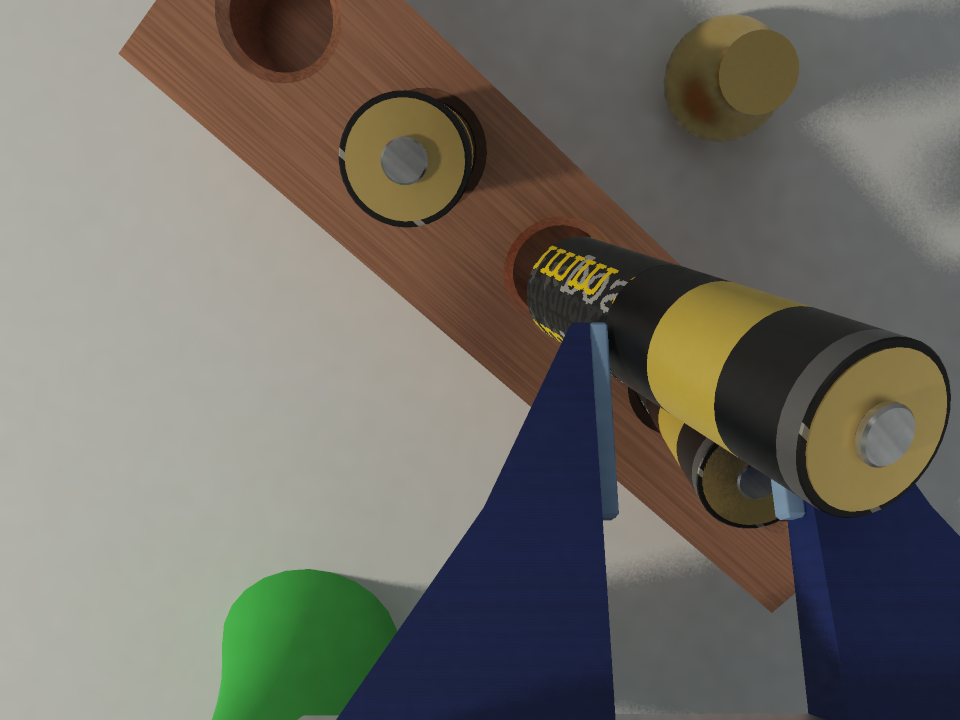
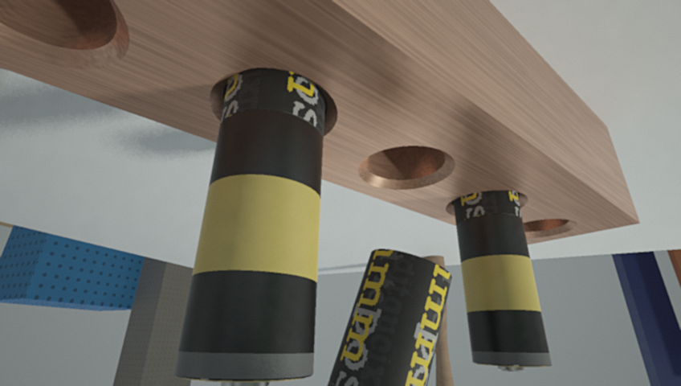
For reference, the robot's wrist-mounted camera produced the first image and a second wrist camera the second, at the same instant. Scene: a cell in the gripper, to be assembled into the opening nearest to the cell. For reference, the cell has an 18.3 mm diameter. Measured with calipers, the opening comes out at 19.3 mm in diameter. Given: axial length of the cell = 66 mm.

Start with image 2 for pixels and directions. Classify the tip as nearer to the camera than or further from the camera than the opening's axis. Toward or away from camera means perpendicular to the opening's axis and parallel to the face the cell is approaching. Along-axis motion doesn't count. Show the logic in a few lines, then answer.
Image 2: tip at (410, 264), opening at (405, 170)
Image 1: tip at (574, 289), opening at (560, 274)
Let g be the gap along the axis, d the offset away from image 2's camera, and s the offset to the right in image 2
s ≈ -0.2 mm
In image 2 it looks 20.9 mm out along the axis: 0.89 g + 0.45 d = 20.9
In image 1 it looks 3.4 mm out along the axis: 0.22 g - 0.9 d - 0.37 s = 3.4
Solving: g = 22.6 mm, d = 1.8 mm
Answer: Further
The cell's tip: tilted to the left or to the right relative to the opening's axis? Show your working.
Tip at (410, 264)
20 mm back along its center line: (384, 357)
If it were straight, that would be at (416, 363)
The difference has a component of 32.0 px to the left
At about 5.03 px/mm, that's 32.0 / 5.03 = 6.4 mm
Its tail end leans asin(6.4 / 20) = 19° that way, so its tip points to the right
Answer: Right
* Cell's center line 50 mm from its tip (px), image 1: (770, 380)
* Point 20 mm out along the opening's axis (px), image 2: (410, 250)
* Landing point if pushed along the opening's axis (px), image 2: (404, 173)
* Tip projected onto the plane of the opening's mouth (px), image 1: (561, 265)
